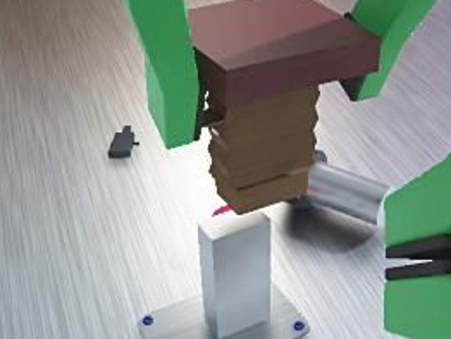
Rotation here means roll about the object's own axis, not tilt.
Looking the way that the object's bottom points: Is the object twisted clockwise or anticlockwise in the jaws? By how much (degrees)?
5 degrees anticlockwise
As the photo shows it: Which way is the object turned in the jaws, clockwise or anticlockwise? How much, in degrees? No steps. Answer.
5 degrees anticlockwise
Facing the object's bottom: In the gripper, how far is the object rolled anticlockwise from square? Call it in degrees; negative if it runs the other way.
-5
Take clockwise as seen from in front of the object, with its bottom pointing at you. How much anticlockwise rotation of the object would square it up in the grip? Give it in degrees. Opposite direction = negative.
5
